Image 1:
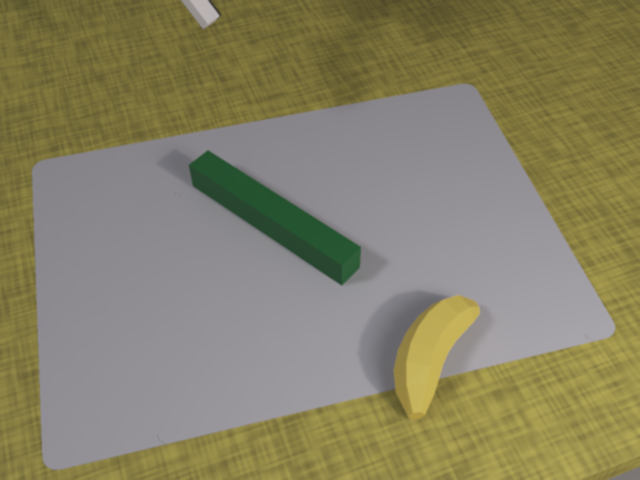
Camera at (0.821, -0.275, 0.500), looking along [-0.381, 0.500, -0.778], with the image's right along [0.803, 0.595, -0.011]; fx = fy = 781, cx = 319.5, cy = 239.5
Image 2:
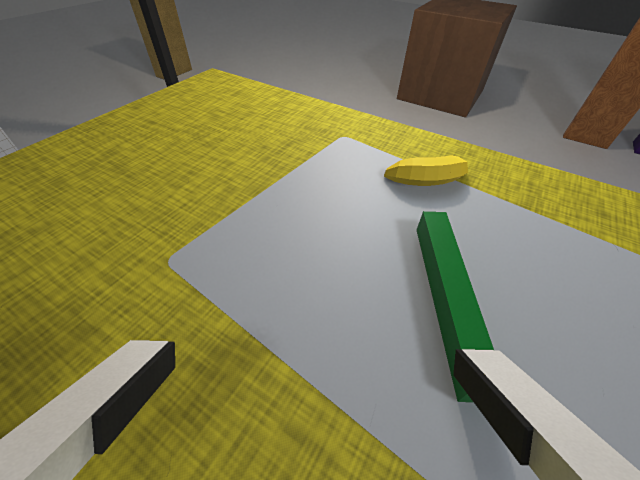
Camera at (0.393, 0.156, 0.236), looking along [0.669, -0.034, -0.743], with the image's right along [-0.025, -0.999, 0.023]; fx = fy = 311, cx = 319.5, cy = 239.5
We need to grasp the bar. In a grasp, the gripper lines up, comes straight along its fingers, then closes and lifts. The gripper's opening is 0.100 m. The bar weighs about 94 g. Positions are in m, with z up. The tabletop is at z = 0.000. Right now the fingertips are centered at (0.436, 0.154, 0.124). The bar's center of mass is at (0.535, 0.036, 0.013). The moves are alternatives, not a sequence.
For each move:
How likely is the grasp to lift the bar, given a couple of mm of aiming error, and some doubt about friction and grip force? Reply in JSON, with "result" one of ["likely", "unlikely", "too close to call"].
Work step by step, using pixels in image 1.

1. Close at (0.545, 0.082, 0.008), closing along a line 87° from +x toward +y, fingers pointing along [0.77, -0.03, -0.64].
Open fingertips: (276, 226) and (351, 158)
Their height above the table: 0.008 m
Way in: a finger hits the bar at (248, 194).
Answer: {"result": "unlikely"}

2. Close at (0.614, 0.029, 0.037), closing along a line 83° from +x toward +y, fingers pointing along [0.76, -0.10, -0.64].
Open fingertips: (299, 284) and (389, 209)
Their height above the table: 0.037 m
Way in: clear.
Between the pads: nothing. They close 0.008 m to the side of it.
Answer: {"result": "unlikely"}
